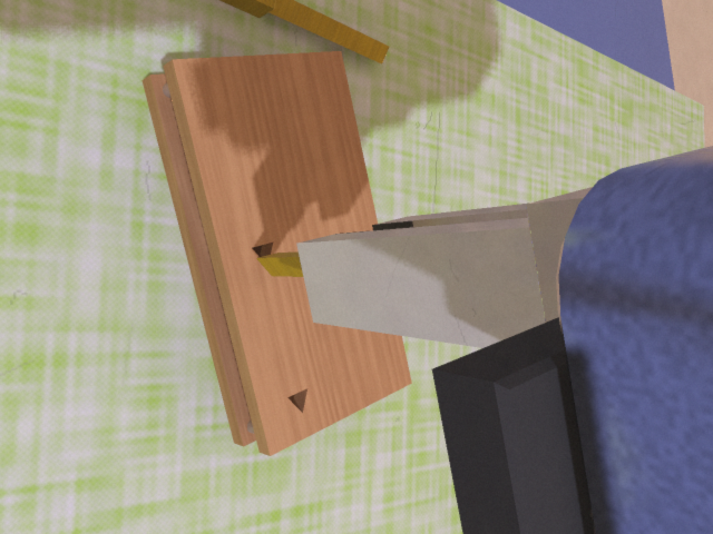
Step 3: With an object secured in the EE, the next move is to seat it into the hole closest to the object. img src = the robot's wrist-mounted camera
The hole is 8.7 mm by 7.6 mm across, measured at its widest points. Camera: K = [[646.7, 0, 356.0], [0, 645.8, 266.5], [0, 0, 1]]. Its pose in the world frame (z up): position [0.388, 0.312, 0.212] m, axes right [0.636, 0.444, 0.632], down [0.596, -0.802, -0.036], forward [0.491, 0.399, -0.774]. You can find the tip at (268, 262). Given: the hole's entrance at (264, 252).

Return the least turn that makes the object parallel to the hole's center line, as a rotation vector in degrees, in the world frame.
[-6, 4, 0]
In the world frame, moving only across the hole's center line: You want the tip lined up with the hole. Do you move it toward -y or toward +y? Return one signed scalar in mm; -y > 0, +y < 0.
-5.0
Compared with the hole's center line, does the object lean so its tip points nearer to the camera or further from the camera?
Further
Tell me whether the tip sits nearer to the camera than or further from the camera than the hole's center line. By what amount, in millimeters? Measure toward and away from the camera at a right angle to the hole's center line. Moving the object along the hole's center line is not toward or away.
3.7 mm nearer
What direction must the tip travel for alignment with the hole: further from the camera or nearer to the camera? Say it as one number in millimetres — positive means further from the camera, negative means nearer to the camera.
3.7
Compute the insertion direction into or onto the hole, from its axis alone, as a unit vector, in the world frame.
[0.00, 0.00, -1.00]
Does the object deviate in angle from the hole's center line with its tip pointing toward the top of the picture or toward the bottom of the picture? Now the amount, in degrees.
1° up
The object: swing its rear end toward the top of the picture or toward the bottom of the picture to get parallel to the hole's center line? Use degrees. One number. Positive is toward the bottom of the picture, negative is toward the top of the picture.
-1
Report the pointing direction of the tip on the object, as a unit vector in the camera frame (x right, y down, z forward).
[-0.53, 0.00, 0.84]
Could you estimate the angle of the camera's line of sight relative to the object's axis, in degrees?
25
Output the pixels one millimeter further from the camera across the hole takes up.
2.6
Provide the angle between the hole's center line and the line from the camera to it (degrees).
31
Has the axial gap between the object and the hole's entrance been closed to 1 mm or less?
No
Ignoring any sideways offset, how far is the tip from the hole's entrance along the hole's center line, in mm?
7.9 mm
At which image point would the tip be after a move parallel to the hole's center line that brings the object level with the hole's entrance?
(255, 263)
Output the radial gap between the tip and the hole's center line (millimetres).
5.0
